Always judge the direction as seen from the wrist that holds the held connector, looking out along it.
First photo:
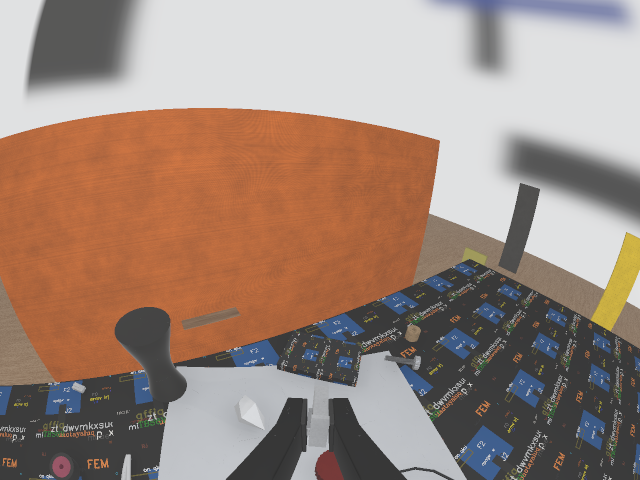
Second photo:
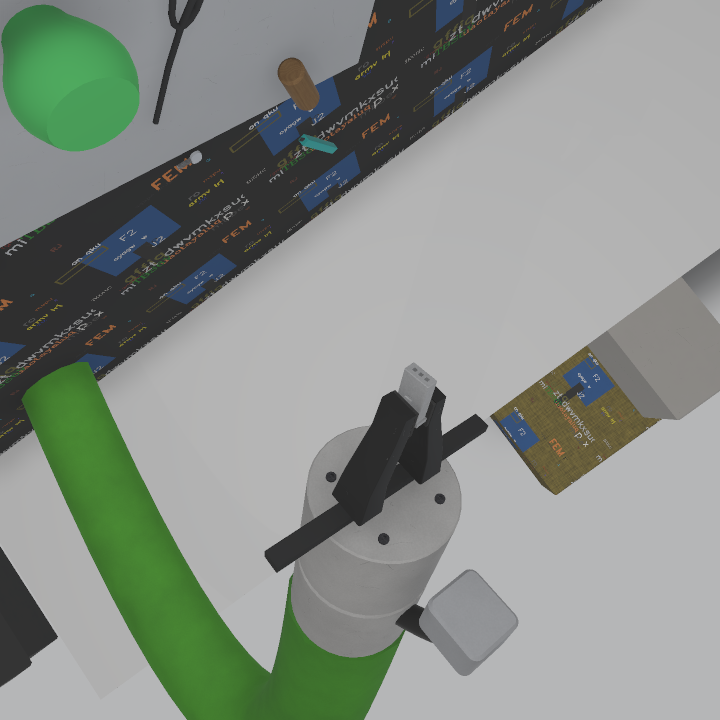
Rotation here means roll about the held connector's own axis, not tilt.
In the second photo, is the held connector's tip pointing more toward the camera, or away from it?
toward
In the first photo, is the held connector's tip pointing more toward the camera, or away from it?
away
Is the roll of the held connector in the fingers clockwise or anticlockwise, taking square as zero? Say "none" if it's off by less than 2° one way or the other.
clockwise
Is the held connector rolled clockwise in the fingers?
yes
